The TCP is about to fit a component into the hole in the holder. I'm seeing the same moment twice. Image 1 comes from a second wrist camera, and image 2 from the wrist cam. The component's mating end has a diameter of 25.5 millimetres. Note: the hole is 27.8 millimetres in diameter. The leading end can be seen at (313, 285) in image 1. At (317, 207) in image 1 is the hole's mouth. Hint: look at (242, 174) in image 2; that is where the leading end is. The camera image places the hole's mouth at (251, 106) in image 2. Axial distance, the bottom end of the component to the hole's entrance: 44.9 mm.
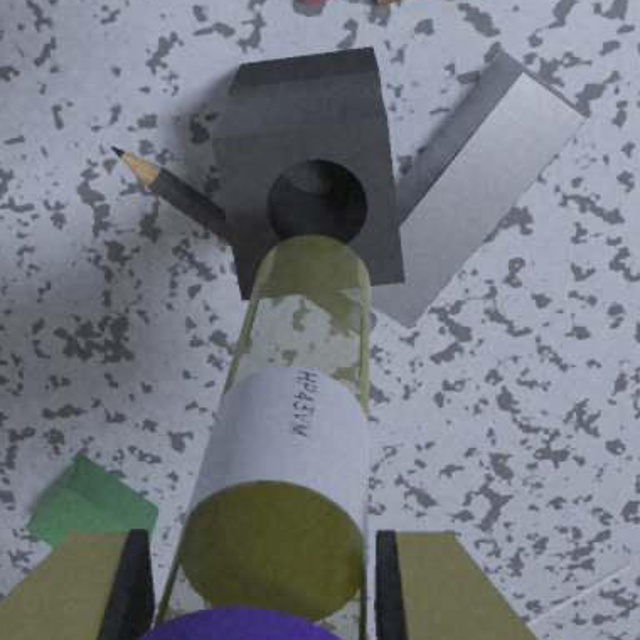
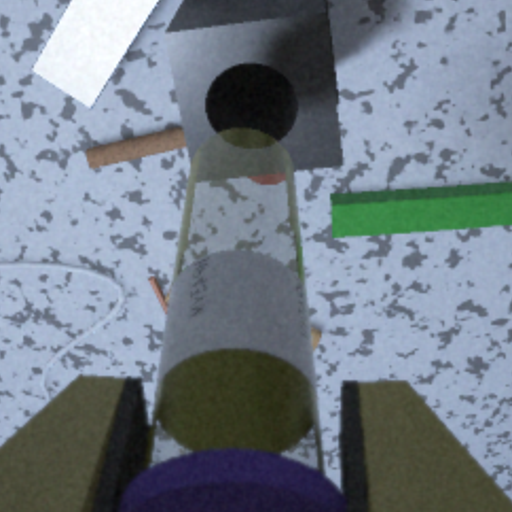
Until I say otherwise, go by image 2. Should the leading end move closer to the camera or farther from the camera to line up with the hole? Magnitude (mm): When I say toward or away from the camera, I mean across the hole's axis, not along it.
1 mm farther

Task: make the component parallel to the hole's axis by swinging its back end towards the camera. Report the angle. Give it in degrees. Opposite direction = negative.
-1

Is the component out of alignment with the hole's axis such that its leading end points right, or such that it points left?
left

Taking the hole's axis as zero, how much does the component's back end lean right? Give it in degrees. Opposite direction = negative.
3
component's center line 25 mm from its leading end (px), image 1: (304, 343)
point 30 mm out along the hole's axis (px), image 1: (315, 253)
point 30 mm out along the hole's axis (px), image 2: (244, 150)
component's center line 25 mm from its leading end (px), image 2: (240, 227)
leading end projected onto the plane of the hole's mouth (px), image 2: (252, 104)
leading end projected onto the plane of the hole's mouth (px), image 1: (316, 210)

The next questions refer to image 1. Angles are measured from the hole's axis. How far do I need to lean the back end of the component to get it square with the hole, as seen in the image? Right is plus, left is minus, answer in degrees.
3°
